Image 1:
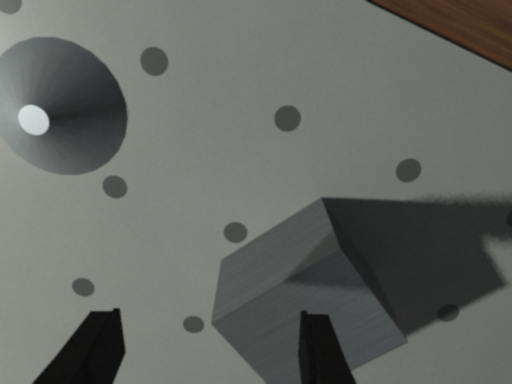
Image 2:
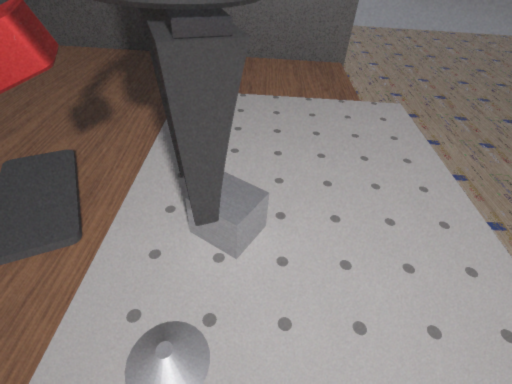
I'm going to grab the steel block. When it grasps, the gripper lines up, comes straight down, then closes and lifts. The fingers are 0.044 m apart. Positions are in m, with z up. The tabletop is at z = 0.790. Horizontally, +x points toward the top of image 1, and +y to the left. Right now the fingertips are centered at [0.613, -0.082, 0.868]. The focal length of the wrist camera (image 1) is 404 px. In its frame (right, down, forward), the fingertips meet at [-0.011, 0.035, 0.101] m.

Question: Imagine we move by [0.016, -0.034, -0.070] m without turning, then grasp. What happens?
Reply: The fingers miss it, and close on air.

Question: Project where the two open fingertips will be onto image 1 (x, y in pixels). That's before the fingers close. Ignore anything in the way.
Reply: [258, 174] and [369, 176]

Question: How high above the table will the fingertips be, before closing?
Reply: 0.007 m
